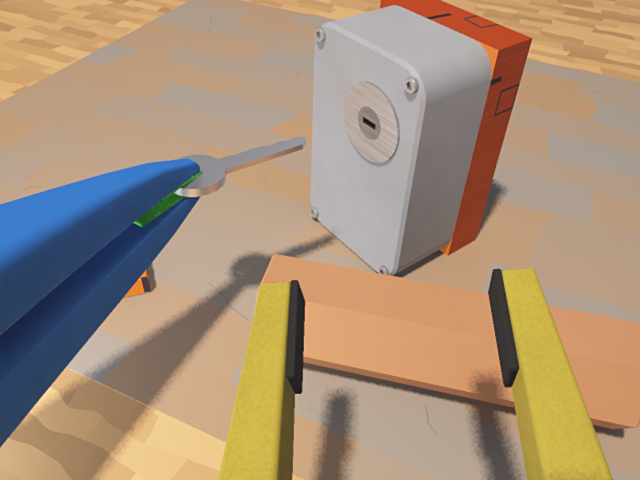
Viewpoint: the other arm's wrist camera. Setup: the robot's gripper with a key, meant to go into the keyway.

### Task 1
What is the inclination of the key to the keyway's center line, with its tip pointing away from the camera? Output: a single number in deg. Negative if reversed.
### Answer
-3

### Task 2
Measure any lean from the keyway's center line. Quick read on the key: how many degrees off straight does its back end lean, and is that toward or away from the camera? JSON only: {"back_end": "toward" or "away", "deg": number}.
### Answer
{"back_end": "away", "deg": 3}

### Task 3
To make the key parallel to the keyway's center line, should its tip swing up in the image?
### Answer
yes

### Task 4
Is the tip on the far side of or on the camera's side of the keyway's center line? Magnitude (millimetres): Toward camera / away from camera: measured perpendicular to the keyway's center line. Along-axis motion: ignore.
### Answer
3.0 mm to the far side

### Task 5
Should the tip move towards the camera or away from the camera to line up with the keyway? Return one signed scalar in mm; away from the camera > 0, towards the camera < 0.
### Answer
-3.0

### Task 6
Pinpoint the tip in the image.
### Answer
(304, 140)

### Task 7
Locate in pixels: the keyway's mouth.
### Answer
(369, 123)

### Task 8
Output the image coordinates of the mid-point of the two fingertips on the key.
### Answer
(197, 175)

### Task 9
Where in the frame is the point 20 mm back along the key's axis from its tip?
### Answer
(254, 156)

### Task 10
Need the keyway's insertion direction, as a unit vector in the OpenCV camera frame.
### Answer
[0.79, -0.38, 0.47]

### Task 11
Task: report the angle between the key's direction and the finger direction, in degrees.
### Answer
23

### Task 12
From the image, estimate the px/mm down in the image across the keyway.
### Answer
2.8

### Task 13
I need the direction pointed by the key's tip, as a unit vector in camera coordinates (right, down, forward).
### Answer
[0.83, -0.35, 0.43]

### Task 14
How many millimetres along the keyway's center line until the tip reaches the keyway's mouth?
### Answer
26.5 mm

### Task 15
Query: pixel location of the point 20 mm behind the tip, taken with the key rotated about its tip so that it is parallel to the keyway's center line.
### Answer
(256, 158)

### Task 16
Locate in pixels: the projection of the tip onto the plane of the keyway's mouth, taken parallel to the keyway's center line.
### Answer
(362, 118)
